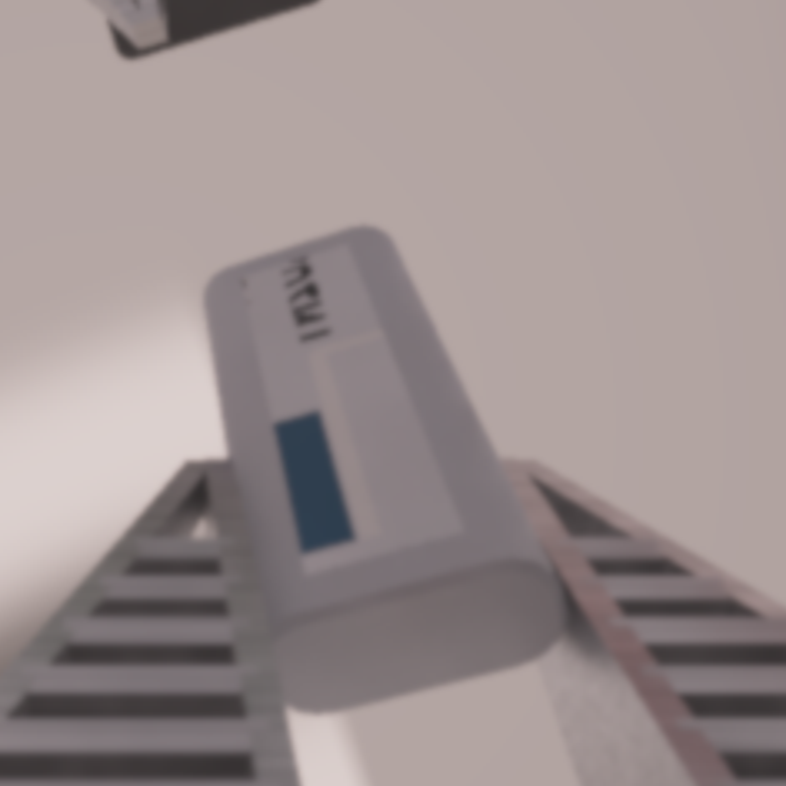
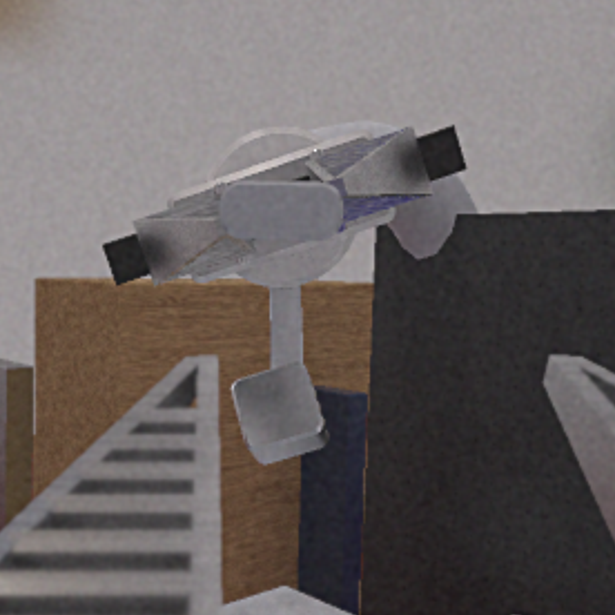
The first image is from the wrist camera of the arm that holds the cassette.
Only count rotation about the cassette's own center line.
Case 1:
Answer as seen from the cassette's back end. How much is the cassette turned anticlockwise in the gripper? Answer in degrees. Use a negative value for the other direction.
19.6

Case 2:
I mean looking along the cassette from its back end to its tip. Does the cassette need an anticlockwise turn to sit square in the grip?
no
